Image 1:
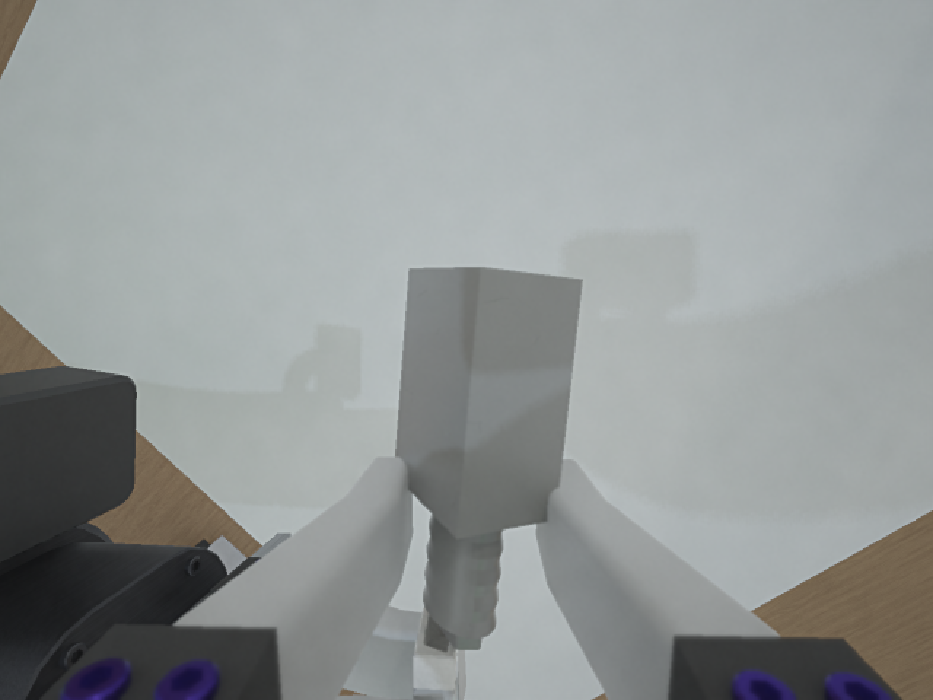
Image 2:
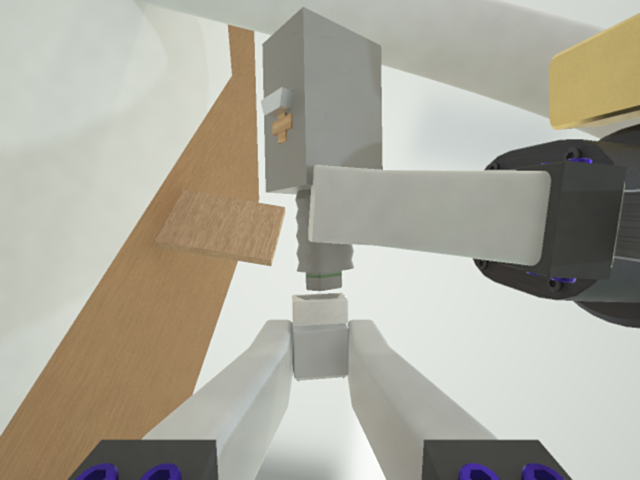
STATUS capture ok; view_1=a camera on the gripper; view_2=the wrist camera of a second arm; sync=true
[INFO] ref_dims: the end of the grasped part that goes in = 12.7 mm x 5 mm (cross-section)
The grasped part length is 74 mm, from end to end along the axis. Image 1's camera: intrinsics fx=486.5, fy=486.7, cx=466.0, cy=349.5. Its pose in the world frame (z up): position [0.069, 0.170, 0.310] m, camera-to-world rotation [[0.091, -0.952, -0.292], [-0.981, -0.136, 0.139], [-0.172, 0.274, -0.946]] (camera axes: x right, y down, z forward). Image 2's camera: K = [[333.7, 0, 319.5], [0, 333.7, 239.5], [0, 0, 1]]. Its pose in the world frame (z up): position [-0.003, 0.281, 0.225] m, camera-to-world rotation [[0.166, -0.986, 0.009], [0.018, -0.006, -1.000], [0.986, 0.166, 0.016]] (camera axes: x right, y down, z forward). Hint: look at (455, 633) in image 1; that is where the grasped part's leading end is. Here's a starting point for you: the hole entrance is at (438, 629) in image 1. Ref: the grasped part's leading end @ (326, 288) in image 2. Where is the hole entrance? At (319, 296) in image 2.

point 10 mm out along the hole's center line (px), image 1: (439, 585)
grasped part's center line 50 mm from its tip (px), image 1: (477, 396)
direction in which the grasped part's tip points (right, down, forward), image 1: [-0.09, 0.99, 0.11]
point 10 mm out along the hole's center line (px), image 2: (318, 263)
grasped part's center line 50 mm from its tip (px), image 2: (323, 125)
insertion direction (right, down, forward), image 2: [0.01, 1.00, 0.09]
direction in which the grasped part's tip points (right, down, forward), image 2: [0.02, 1.00, 0.03]
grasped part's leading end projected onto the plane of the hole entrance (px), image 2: (326, 293)
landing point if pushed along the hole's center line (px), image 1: (455, 639)

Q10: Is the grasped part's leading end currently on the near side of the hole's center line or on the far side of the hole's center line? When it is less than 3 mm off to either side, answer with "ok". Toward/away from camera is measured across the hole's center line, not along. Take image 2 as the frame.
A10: far side

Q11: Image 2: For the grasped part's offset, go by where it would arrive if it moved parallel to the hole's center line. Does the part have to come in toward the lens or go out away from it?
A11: in

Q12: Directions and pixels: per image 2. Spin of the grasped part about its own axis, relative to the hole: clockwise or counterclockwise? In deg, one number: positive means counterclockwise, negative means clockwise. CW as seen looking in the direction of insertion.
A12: 31
